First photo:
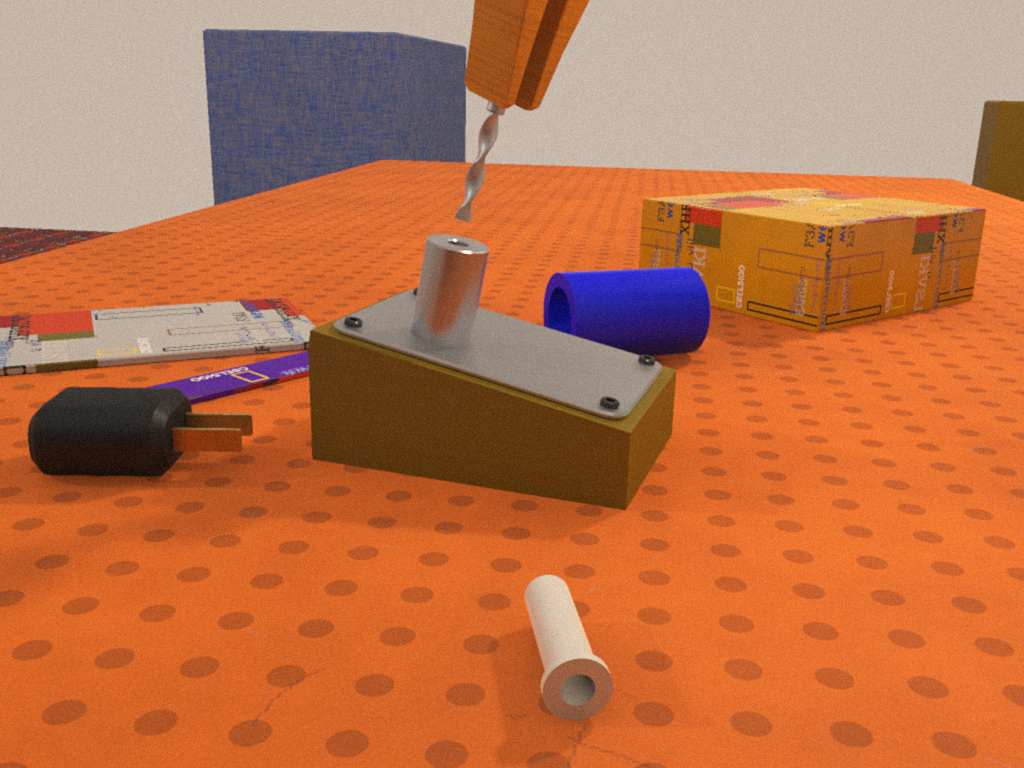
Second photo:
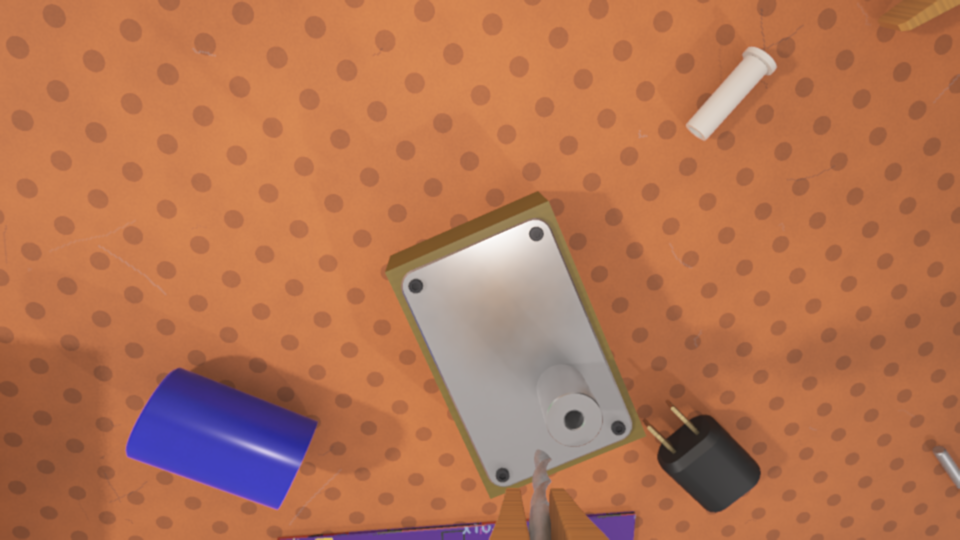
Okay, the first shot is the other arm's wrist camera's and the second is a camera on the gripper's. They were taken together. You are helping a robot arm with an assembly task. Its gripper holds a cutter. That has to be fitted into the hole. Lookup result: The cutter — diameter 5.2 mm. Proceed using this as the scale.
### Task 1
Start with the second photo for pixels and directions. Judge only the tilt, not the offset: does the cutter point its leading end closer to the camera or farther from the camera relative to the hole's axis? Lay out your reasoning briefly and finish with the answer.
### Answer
Leading end at (543, 455)
30 mm back along its center line: (540, 508)
If it were straight, that would be at (556, 512)
The difference has a component of 7.7 px closer to the camera
At about 3.76 px/mm, that's 7.7 / 3.76 = 2.0 mm
Its back end leans asin(2.0 / 30) = 4° that way, so its leading end points farther from the camera
Answer: Farther
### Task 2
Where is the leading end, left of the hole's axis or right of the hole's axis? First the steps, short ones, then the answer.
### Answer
Leading end at (543, 455), hole at (574, 420)
Gap along the axis ≈ 3.7 mm
Pushed straight in, it lands at (541, 449)
Its miss has a component of 40.0 px left
Scale that way ≈ 3.26 px/mm
Offset = 40.0 / 3.26 = 12.3 mm
Answer: Left
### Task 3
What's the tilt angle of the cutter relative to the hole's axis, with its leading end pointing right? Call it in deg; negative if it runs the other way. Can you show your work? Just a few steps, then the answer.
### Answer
Leading end at (543, 455)
30 mm back along its center line: (540, 508)
If it were straight, that would be at (556, 512)
The difference has a component of 13.9 px left
At about 4.04 px/mm, that's 13.9 / 4.04 = 3.4 mm
Its back end leans asin(3.4 / 30) = 7° that way, so its leading end points right
Answer: 7
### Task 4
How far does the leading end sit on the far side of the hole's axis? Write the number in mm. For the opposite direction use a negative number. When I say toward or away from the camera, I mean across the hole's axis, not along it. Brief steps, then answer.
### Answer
The second photo: leading end at (543, 455), hole at (574, 420)
The first photo: leading end at (462, 220), hole at (458, 242)
Let g be the gap along the axis, d the offset away from the second photo's camera, and s the offset to the right in the second photo
s ≈ -12.3 mm
In the second photo it looks 6.2 mm out along the axis: 0.42 g + 0.9 d + 0.07 s = 6.2
In the first photo it looks 6.6 mm out along the axis: 0.97 g + 0.1 d - 0.2 s = 6.6
Solving: g = 3.6 mm, d = 6.1 mm
Answer: 6.1
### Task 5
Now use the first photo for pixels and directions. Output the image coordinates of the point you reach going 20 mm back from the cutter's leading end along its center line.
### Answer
(482, 152)
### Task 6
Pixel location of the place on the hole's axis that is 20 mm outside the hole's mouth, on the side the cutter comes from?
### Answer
(471, 171)
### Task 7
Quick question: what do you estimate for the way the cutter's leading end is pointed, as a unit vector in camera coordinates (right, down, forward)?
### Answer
[-0.30, 0.91, 0.27]
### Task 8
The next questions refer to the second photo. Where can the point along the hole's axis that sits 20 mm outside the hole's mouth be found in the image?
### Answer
(586, 450)
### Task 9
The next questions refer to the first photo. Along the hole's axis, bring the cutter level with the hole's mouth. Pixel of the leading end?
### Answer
(460, 232)
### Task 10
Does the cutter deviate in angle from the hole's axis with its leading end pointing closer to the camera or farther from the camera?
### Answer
Closer
